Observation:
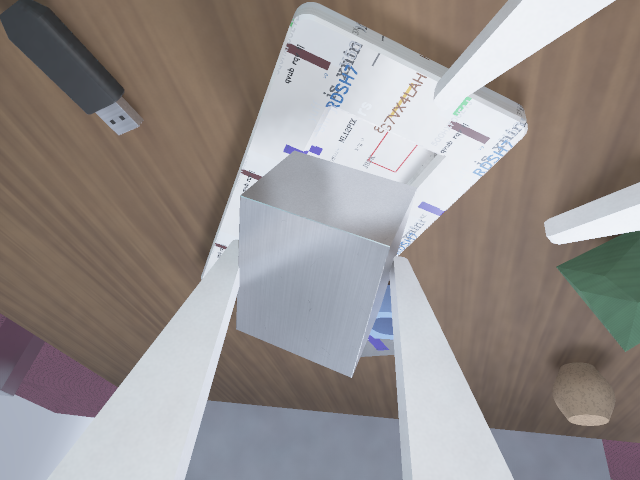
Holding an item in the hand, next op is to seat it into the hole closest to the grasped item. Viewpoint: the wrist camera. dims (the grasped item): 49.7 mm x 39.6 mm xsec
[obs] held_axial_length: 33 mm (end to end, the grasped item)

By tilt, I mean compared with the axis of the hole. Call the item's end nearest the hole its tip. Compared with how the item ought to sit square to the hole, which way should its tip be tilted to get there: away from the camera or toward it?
Toward it
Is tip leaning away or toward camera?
away
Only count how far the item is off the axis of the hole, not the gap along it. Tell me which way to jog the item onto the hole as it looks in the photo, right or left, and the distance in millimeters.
Right, 1.6 millimeters
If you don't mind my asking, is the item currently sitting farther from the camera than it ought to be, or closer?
closer
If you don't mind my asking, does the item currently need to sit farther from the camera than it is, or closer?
farther
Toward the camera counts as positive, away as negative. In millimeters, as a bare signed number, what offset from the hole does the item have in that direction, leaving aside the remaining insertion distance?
3.9
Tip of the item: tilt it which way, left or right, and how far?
14° to the left
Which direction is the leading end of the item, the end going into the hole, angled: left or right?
right
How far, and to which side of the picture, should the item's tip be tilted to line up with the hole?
14° to the left
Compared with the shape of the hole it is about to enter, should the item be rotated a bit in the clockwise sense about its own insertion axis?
Yes
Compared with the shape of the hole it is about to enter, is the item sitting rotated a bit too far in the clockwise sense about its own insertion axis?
No
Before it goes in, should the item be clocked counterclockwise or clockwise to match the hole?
clockwise
